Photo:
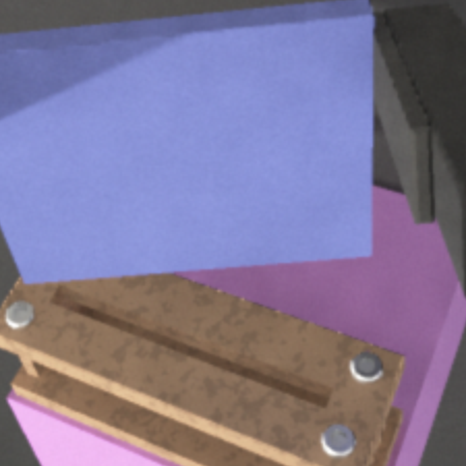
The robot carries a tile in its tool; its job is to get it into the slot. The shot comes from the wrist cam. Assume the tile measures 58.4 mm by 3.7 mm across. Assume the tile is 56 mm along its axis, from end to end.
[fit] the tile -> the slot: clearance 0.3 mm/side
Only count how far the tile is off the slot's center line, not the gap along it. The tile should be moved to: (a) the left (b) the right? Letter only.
a
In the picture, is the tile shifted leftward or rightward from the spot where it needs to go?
It's shifted rightward.
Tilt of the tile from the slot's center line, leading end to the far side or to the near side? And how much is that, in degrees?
far side, 0.2°
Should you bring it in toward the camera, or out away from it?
Out away from it
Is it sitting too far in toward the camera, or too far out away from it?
Too far in toward the camera
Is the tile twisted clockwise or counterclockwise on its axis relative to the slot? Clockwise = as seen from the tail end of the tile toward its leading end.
counterclockwise
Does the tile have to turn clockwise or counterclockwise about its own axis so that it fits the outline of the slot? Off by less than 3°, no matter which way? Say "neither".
clockwise
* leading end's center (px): (195,261)
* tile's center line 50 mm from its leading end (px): (154,58)
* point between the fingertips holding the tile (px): (160,71)
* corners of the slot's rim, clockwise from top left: (59,285), (333,388), (325,408), (48,302)
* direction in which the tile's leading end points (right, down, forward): [0.13, 0.69, 0.71]
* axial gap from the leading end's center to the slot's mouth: 32.0 mm
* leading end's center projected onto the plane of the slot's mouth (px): (214,354)
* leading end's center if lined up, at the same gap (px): (161,249)
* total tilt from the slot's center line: 0.3°
